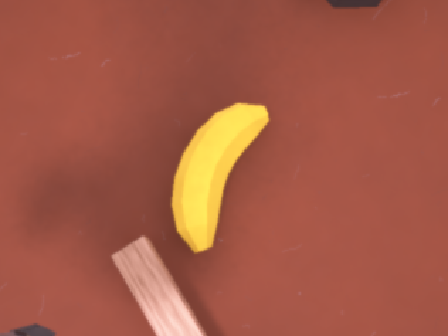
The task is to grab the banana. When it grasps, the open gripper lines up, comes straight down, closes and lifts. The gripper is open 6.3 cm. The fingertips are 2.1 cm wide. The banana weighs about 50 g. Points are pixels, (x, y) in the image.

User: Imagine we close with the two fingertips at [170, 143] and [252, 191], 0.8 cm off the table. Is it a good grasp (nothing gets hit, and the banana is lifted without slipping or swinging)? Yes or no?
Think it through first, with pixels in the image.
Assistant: Way in: clear.
The fingers overlap it by 2.0 cm from their tips.
Width at the pads: 3.3 cm
Once gripped, the pads press on it head-on.
Weight: about 50 g
Center of mass: [212, 166], 0.4 cm horizontally from the middle of where it's gripped
The pads can hold that.
Answer: Yes
